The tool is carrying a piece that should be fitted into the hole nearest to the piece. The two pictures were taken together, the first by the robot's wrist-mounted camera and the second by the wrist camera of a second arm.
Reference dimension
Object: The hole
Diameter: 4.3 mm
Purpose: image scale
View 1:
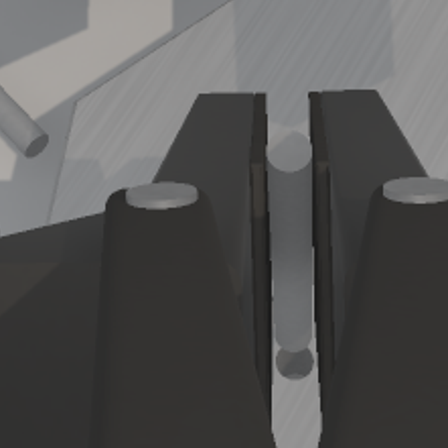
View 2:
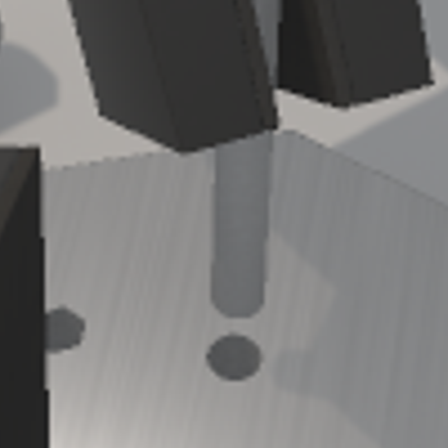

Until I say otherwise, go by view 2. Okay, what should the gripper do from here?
It's lined up and straight, so guide it straight in.
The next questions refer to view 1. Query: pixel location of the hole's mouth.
(294, 361)
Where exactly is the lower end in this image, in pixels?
(293, 333)
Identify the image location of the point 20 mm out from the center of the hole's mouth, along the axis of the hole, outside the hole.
(292, 286)
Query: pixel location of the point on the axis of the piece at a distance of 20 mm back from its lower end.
(291, 253)
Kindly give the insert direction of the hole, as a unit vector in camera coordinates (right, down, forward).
[0.04, 0.64, 0.77]
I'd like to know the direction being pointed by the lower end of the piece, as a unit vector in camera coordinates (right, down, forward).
[0.04, 0.64, 0.77]
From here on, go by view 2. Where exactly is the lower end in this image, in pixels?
(237, 296)
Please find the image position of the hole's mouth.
(234, 357)
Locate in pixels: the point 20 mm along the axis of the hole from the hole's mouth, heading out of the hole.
(241, 193)
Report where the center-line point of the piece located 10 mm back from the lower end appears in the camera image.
(241, 213)
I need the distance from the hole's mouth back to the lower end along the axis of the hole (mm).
8
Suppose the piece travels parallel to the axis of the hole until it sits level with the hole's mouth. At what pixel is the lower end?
(235, 357)
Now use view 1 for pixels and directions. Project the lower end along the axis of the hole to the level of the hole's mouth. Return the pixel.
(294, 360)
